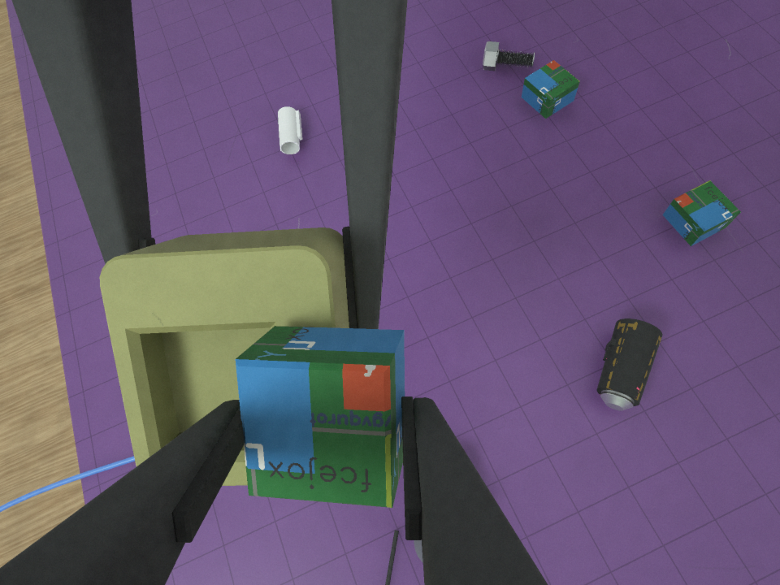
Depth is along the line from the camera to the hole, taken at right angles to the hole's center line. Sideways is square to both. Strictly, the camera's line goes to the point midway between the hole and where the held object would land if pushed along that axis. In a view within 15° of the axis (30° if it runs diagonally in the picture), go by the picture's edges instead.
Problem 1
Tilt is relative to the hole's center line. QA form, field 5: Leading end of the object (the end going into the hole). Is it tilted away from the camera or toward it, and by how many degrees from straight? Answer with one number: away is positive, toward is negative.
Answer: -4°

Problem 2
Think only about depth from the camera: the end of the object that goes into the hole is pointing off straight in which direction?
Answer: Toward the camera

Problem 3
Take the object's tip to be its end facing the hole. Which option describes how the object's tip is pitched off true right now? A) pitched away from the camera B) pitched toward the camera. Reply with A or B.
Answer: B

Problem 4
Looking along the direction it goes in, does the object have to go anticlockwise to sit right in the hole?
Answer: Yes

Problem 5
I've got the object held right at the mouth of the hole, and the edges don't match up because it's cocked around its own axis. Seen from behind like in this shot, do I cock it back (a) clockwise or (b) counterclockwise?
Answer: b

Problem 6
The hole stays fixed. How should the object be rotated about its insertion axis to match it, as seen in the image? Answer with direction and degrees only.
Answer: counterclockwise 2 degrees

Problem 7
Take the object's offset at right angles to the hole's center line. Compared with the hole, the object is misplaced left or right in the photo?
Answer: Right

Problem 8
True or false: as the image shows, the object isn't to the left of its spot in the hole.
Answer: True

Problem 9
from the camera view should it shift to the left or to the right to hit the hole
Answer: to the left

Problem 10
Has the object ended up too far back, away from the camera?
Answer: No

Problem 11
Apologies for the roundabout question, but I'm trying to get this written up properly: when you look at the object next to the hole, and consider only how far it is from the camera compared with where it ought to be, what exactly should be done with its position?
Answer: Move it farther from the camera

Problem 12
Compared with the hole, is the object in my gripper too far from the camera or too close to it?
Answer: It's too close to the camera.

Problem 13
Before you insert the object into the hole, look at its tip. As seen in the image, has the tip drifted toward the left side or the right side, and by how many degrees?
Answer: The right side, 5 degrees

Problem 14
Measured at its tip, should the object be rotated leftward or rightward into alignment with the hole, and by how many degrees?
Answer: Leftward, 5°

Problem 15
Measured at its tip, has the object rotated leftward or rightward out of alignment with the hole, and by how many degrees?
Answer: Rightward, 5°
